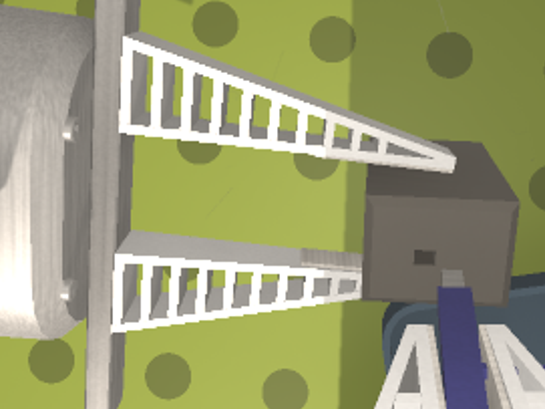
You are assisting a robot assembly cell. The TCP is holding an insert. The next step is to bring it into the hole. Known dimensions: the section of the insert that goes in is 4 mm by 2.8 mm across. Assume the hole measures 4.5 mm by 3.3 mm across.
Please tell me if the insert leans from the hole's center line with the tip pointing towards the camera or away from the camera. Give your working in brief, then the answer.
If it were straight, the insert would be seen about 27° from end-on
It's seen about 19° from end-on
Its rear end leans 27 - 19 = 8° towards the camera, so its tip points away from the camera
Answer: away

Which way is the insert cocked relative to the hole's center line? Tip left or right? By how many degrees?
right, 3°

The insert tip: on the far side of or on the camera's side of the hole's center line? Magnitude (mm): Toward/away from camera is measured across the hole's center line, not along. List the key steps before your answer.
Tip at (451, 275), hole at (424, 257)
Gap along the axis ≈ 7.1 mm
Pushed straight in, it lands at (448, 260)
Its miss has a component of 7.4 px away from the camera
Scale that way ≈ 4.38 px/mm
Offset = 7.4 / 4.38 = 1.7 mm
Answer: far side, 1.7 mm

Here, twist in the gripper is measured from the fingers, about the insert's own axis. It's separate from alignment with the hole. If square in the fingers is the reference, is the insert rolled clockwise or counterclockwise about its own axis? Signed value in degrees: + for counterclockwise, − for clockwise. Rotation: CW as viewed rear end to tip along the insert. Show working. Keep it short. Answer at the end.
Across its tip, its midline runs from (441, 275) to (461, 276)
Square in the fingers, that would run from (441, 275) to (461, 276)
So it's rolled about 0°
Answer: 0

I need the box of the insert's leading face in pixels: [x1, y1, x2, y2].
[441, 269, 461, 282]

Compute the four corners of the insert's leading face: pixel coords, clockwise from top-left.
(441, 269), (461, 269), (461, 282), (441, 282)

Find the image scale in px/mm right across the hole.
4.8

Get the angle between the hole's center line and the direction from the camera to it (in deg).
25°

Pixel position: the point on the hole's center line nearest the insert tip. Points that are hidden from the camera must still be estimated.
(427, 272)
